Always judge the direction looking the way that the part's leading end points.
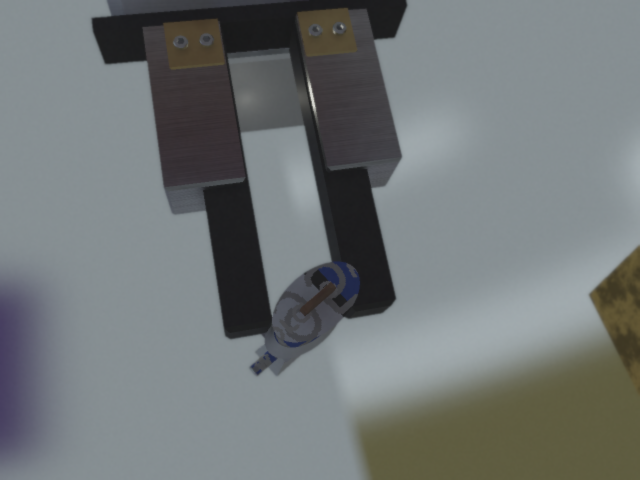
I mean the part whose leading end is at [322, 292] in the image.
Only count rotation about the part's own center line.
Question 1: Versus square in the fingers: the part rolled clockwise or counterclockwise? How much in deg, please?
32° clockwise
